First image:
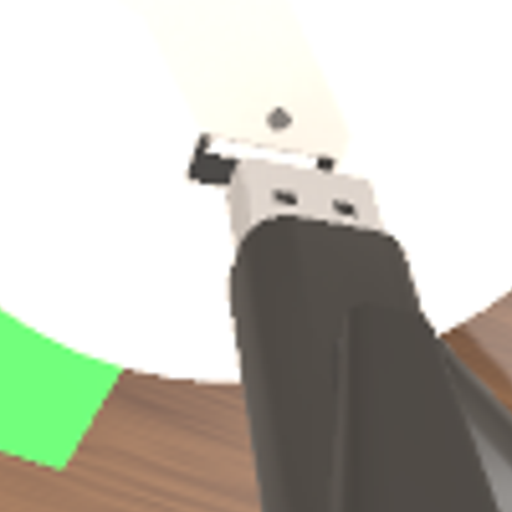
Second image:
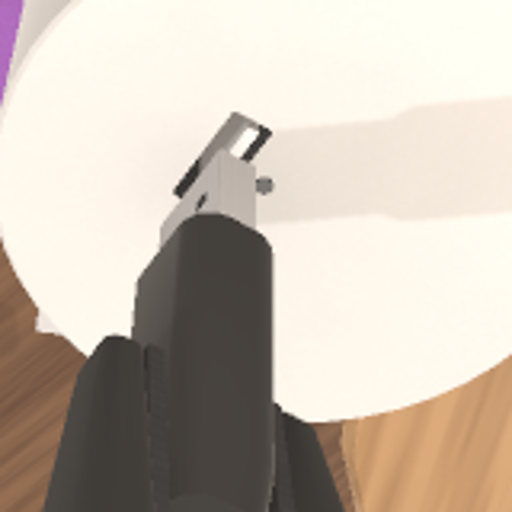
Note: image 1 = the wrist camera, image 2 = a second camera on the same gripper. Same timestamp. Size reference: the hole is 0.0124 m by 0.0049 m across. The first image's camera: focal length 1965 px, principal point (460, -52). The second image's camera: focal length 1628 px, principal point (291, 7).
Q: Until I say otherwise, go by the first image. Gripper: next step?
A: Move the held object 2.8 mm left and 1.2 mm to the near side. Then guide it straight in.
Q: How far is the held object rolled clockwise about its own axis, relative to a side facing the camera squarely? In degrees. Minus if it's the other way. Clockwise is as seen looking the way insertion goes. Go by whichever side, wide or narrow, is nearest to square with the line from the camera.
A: 28
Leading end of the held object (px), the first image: (298, 187)
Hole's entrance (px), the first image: (261, 169)
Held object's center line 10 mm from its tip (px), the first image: (313, 255)
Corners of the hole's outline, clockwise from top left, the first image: (200, 132), (337, 158), (320, 205), (184, 180)
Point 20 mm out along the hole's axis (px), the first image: (289, 306)
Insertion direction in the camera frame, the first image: [-0.20, -0.44, 0.88]
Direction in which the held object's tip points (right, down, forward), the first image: [-0.20, -0.45, 0.87]
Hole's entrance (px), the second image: (221, 162)
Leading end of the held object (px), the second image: (208, 196)
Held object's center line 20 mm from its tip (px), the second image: (201, 322)
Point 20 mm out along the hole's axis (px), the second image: (220, 285)
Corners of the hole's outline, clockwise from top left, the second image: (234, 110), (274, 131), (210, 213), (170, 193)
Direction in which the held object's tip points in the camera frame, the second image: [-0.01, -0.49, 0.87]
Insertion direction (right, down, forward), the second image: [-0.03, -0.50, 0.87]
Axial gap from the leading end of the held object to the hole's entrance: 2.2 mm
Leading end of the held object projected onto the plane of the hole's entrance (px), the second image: (208, 183)
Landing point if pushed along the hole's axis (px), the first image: (295, 173)
